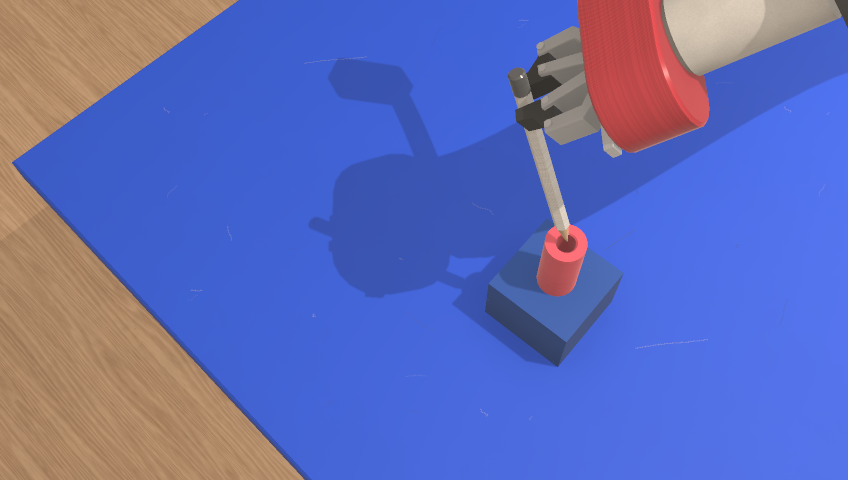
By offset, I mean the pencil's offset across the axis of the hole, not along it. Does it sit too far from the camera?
No.
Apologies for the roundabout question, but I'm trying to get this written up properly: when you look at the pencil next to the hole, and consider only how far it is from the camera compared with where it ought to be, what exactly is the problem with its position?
It's too close to the camera
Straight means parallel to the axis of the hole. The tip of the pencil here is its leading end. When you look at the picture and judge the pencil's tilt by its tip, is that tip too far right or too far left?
The tip is too far right.
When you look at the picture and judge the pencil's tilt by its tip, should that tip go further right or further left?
The tip should go further left.
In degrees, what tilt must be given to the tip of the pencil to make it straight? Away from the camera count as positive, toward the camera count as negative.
+7°
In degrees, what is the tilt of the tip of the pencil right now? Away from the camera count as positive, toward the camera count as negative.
-7°
